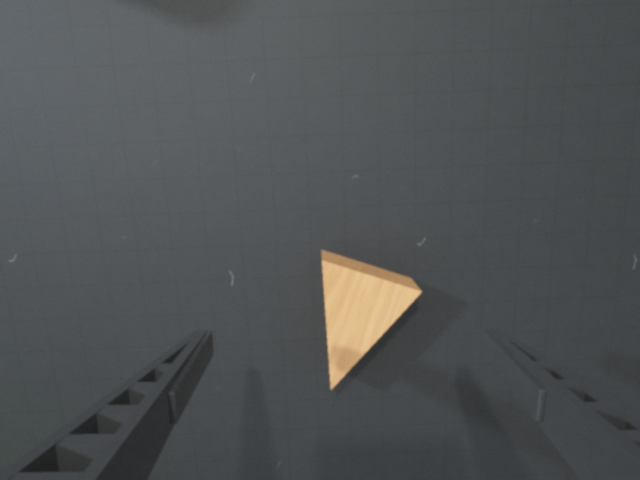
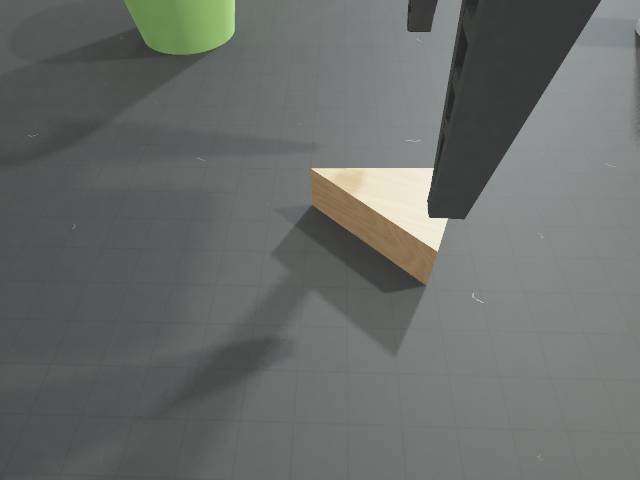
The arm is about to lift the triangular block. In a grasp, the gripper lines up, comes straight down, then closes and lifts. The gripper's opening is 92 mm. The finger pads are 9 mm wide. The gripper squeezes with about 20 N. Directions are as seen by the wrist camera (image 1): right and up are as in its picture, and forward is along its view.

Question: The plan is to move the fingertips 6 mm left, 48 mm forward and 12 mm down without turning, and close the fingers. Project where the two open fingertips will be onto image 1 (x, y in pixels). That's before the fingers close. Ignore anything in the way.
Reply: (228, 341) and (426, 340)

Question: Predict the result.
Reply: It's held firmly, and lifts cleanly.
